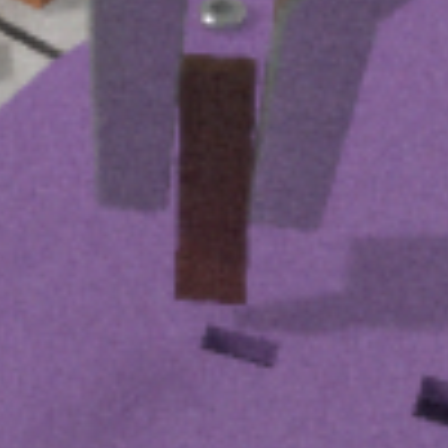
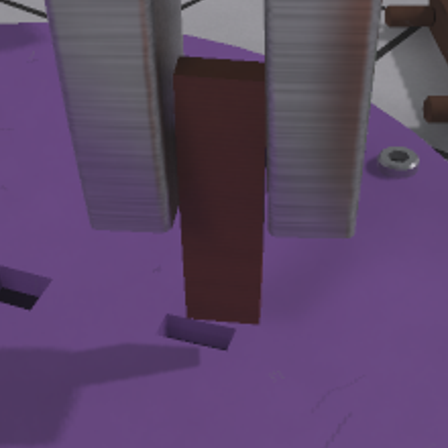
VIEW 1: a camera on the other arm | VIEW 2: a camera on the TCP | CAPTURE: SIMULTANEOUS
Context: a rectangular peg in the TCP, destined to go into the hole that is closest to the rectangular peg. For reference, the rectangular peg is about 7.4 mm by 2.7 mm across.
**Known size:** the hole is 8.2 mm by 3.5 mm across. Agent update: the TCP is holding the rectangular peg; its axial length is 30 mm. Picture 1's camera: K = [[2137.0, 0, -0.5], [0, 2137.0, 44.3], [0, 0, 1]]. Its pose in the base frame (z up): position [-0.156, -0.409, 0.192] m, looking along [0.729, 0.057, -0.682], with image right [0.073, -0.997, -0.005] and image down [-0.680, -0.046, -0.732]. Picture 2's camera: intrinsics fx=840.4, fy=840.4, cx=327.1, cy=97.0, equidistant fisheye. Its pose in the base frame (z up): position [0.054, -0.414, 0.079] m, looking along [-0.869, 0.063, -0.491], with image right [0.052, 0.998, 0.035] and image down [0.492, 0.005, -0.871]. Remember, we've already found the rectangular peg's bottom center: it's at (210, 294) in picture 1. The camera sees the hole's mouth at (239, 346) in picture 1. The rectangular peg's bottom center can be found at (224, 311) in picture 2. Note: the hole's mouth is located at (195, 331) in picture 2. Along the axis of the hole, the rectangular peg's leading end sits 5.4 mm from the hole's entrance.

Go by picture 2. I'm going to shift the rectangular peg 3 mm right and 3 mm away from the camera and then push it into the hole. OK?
Not yet. That move goes the wrong way. Swing the rectangular peg's tail end 7.6° away from the camera, pivoting on its bottom. Twist it 12.0° clockwise, as seen from its tail end. Shift the rectangular peg 3 mm left and 3 mm away from the camera. Then push it straight in.
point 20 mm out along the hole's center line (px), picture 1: (254, 218)
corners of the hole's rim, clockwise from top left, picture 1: (207, 323), (281, 344), (273, 368), (198, 347)
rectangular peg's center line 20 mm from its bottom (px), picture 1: (216, 145)
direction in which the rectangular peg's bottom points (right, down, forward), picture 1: [0.03, 0.81, 0.58]
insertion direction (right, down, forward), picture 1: [0.01, 0.73, 0.68]
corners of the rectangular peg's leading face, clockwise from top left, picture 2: (190, 298), (261, 304), (259, 324), (186, 318)
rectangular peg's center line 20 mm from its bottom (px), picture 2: (222, 165)
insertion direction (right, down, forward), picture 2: [-0.03, 0.87, 0.49]
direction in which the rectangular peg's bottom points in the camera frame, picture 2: [-0.08, 0.80, 0.60]
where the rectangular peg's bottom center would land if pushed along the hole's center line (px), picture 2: (226, 347)
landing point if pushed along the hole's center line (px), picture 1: (207, 327)

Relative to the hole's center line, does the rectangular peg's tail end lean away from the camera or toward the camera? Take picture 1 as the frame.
away

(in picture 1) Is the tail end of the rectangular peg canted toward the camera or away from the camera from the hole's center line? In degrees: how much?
away, 7.2°
